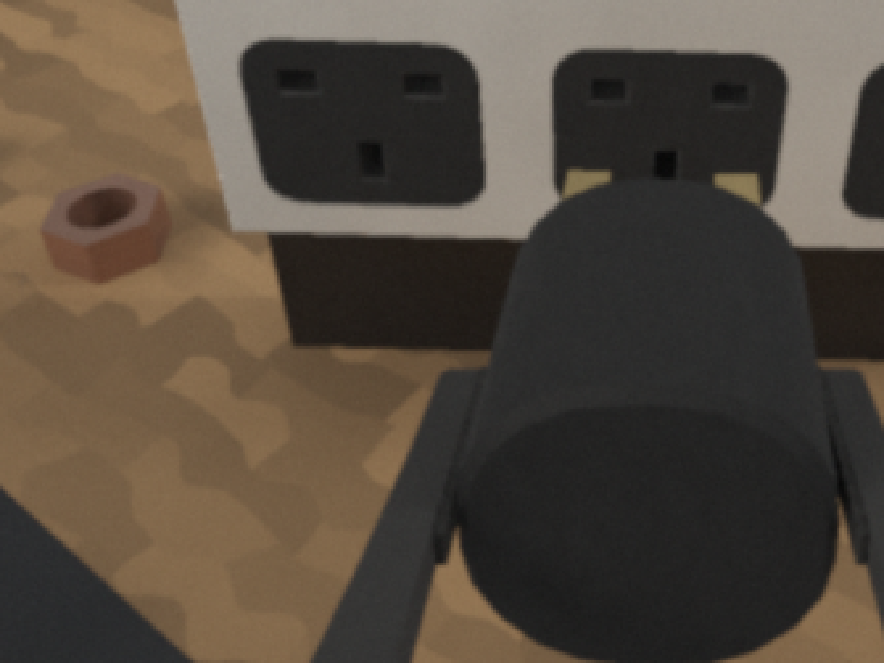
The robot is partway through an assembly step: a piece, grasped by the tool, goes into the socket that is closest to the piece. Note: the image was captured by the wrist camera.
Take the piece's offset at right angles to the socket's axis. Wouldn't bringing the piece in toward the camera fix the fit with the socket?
No
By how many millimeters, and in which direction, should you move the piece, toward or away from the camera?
3.7 mm away from the camera
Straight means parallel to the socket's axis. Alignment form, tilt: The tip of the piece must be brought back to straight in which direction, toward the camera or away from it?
The tip must be brought back 8° toward the camera.
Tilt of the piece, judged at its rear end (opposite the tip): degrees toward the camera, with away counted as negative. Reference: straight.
8°
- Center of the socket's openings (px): (667, 137)
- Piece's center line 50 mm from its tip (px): (649, 482)
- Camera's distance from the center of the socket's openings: 18.8 cm
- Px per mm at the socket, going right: 5.5
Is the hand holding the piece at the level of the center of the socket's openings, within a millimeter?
No
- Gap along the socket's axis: 31.4 mm
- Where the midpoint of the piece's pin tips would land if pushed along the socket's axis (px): (660, 120)
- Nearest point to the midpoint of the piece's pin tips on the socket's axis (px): (669, 253)
